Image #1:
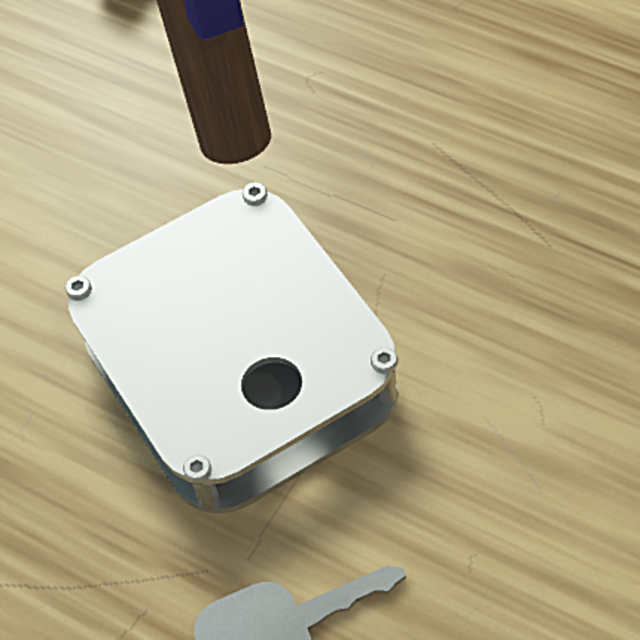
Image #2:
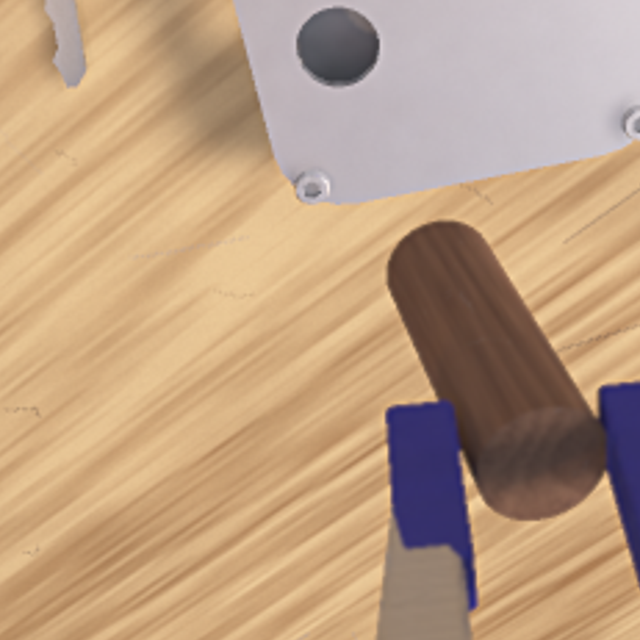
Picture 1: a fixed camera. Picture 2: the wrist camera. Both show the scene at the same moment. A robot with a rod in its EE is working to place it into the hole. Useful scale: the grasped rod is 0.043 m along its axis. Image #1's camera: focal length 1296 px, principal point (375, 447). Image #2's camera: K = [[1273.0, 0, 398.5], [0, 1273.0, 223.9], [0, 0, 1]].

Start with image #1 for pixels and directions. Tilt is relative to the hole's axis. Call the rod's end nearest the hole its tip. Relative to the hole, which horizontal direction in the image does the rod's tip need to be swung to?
Left
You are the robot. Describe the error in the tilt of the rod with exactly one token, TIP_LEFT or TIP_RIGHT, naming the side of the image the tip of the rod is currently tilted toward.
TIP_RIGHT
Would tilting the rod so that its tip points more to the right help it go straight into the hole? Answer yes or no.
no
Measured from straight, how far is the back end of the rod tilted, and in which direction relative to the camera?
10°, away from the camera
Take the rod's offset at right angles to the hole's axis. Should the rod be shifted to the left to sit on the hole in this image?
Yes
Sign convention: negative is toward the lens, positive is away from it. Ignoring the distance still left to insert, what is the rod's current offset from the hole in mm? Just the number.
13.5
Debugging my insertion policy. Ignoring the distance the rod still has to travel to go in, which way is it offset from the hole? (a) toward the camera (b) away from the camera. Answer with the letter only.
b
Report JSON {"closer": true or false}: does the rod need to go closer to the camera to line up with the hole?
{"closer": true}
